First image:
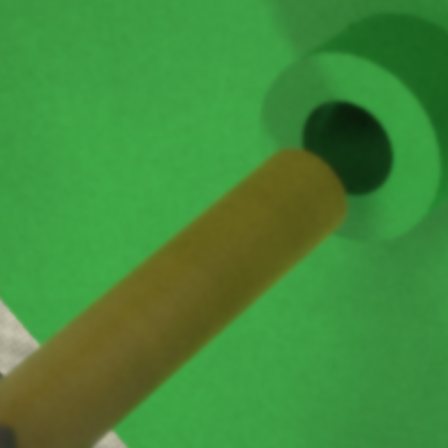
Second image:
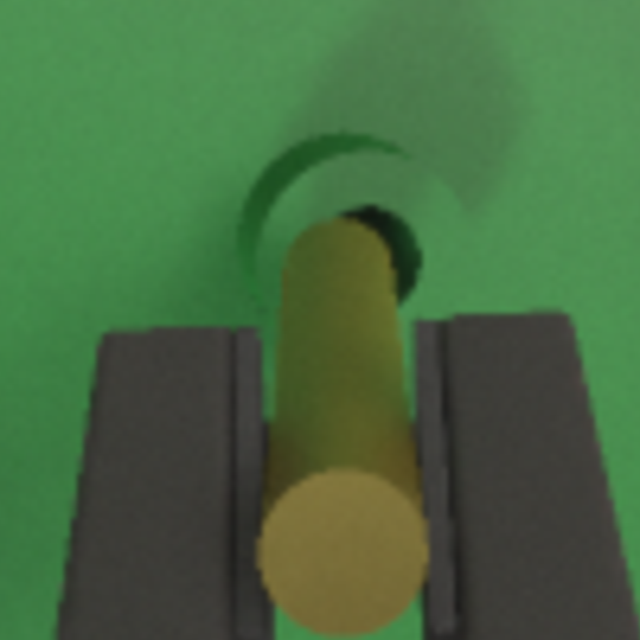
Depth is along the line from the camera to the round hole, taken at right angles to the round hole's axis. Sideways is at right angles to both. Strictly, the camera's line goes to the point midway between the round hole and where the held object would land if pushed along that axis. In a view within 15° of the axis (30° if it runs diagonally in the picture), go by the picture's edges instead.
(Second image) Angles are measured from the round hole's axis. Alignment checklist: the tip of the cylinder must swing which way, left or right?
left
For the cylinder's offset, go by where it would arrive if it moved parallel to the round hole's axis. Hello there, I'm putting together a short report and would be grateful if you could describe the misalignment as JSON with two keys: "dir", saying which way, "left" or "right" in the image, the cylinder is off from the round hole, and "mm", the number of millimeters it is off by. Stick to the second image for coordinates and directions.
{"dir": "left", "mm": 2.4}
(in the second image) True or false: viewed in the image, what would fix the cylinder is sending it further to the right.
True
